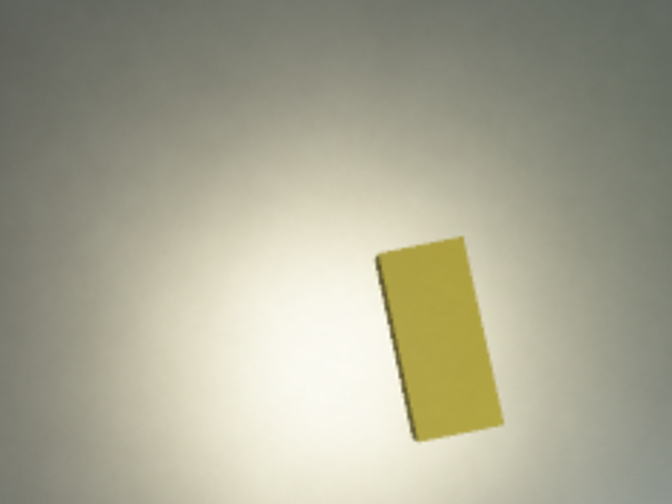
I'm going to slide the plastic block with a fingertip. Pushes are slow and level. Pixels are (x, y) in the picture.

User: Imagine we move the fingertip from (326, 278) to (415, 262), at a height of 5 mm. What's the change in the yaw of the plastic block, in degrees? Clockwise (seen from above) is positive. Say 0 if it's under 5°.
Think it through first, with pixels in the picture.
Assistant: In the picture, it goes mostly right.
The center of mass is at (437, 339).
The push's line passes above the center of mass.
Pushing right, above the center of mass, turns it clockwise.
Answer: 23
